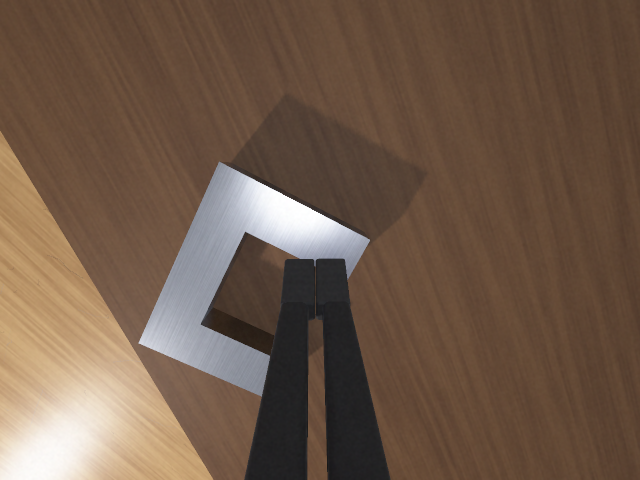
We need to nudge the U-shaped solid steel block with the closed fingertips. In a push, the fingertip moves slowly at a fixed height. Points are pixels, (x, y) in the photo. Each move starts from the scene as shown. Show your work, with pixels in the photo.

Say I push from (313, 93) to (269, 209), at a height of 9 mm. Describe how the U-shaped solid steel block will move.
Center of mass: (242, 279)
The line of the push goes through the center of mass.
That leaves almost no lever to turn it.
Answer: It slides along with almost no turn.

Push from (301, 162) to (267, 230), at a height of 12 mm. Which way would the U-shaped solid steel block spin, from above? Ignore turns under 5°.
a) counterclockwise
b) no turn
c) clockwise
Center of mass: (242, 279)
The line of the push goes through the center of mass.
That leaves almost no lever to turn it.
Answer: b

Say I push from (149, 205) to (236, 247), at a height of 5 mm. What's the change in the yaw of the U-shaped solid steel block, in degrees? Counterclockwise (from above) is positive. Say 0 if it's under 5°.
Center of mass: (242, 279)
Looking along the push, its line passes 12 mm left of the center of mass.
Pushing on the left turns it clockwise.
Answer: -12
